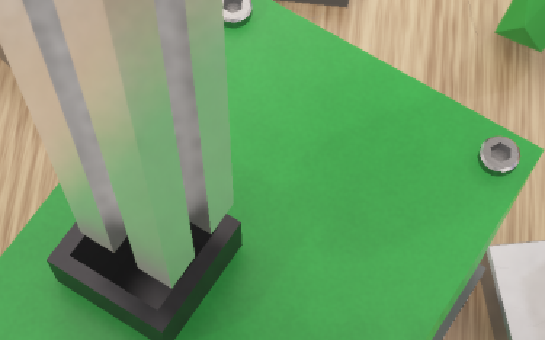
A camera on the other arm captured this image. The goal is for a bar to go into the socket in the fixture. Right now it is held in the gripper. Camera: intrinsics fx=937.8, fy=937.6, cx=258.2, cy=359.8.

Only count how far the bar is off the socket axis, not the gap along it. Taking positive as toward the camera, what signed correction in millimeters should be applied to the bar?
-1 mm

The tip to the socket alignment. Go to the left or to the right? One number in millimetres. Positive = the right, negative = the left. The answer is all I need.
-3

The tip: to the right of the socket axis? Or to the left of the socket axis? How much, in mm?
3 mm right

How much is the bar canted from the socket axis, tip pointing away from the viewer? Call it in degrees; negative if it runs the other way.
0
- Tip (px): [157, 217]
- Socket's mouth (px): [144, 240]
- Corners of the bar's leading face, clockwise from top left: [144, 150], [233, 203], [171, 288], [81, 232]
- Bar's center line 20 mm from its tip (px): [140, 142]
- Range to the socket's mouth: 13.8 cm
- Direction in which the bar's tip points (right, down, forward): [0.00, 0.29, 0.96]
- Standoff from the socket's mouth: 8 mm
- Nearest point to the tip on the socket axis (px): [137, 216]
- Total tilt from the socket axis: 0°
